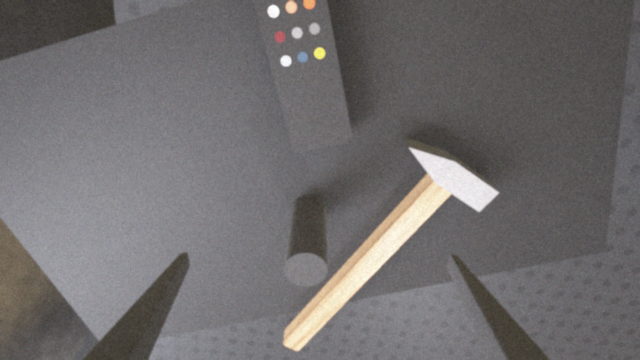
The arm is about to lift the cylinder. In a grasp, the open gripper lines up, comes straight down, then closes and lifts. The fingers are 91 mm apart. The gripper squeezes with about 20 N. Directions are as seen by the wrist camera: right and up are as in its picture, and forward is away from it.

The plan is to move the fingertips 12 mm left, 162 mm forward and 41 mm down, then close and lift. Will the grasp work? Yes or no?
No

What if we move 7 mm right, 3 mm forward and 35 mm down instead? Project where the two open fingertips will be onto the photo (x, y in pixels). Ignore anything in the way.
(210, 355) and (464, 357)

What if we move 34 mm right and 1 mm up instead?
(286, 255) and (545, 257)

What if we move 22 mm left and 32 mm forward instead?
(164, 242) and (371, 244)

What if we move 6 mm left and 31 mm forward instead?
(200, 243) and (409, 244)
